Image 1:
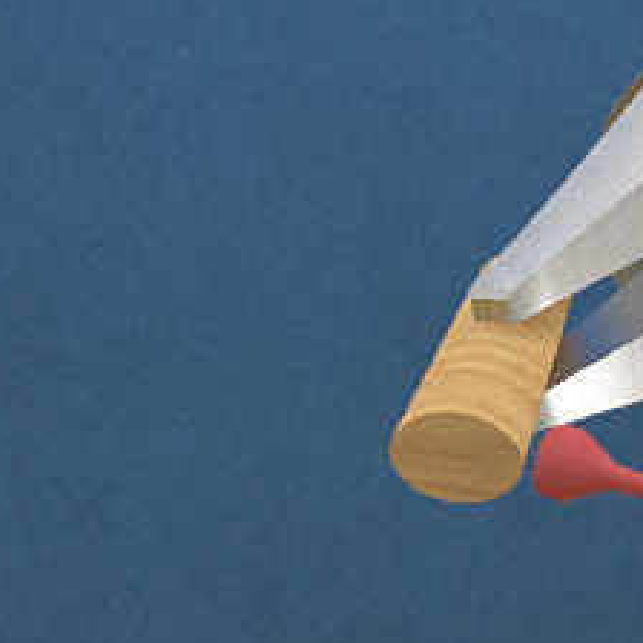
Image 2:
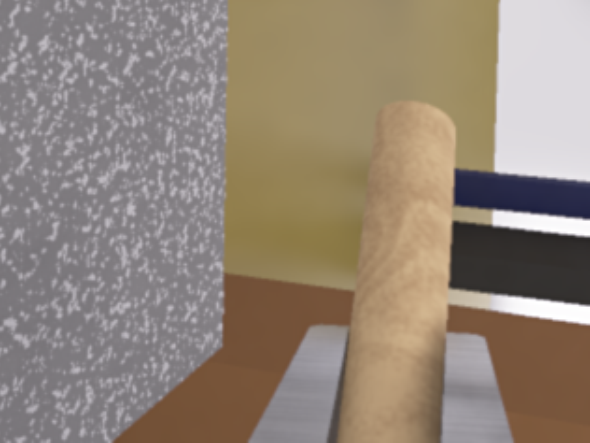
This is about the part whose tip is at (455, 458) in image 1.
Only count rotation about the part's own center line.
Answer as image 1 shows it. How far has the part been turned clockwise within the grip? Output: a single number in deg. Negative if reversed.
12.4
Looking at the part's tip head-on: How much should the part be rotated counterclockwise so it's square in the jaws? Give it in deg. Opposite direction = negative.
12.4
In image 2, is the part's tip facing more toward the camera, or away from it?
Away
